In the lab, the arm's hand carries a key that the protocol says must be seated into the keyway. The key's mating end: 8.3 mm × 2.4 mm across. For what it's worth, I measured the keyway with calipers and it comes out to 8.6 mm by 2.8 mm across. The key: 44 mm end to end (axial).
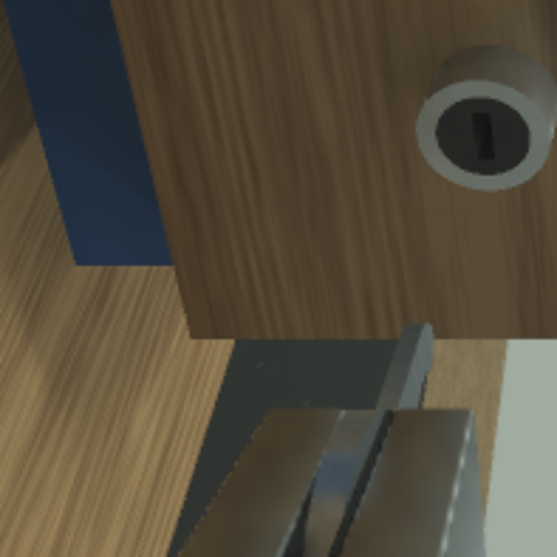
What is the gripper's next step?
It's lined up and straight, so push it straight in.
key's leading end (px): x=423, y=332
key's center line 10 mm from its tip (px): x=404, y=391
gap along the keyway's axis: 41 mm
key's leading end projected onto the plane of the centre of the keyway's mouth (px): x=484, y=136
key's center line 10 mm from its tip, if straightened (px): x=404, y=391
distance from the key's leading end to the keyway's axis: 0 mm
